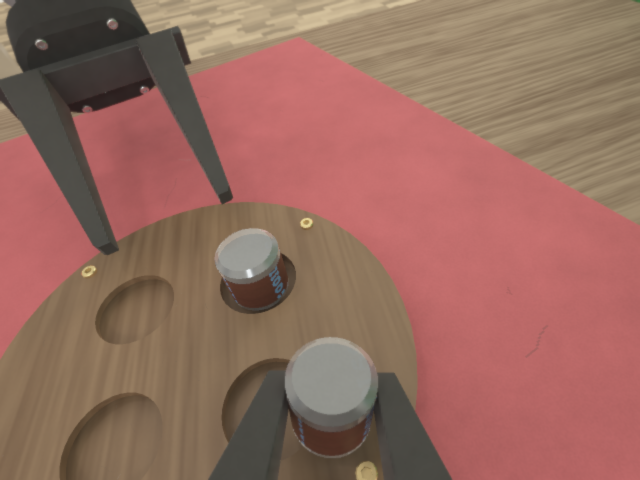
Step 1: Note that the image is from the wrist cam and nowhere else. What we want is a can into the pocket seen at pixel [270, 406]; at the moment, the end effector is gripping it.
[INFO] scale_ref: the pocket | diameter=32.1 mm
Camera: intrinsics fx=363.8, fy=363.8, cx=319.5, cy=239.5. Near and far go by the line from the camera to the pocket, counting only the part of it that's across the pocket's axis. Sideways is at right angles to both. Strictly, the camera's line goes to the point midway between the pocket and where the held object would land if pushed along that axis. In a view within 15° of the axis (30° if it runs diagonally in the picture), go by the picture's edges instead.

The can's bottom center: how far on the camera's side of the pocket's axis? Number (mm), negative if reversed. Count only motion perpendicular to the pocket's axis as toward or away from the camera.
+13.4

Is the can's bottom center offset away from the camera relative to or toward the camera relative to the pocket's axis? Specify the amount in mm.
toward, 13.4 mm

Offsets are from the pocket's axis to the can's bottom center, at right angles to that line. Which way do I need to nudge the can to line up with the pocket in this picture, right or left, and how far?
Left, 15.0 mm

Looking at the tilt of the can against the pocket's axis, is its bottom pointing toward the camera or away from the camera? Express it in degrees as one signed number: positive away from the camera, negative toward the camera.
-3

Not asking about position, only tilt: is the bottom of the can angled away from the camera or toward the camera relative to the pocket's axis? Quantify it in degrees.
toward, 3°

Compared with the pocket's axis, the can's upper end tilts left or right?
right

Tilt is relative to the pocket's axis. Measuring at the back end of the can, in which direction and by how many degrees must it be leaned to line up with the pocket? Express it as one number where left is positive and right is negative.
+8°
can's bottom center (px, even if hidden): [331, 415]
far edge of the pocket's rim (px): [251, 365]
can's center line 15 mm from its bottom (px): [331, 393]
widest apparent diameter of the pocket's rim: 109 px
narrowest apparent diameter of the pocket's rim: 94 px
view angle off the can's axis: 22°
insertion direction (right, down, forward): [0.11, 0.65, 0.75]
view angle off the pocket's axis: 21°
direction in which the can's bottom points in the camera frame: [0.02, 0.74, 0.67]
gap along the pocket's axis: 1.9 mm
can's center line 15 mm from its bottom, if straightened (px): [326, 400]
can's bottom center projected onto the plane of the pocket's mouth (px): [331, 417]
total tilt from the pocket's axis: 9°
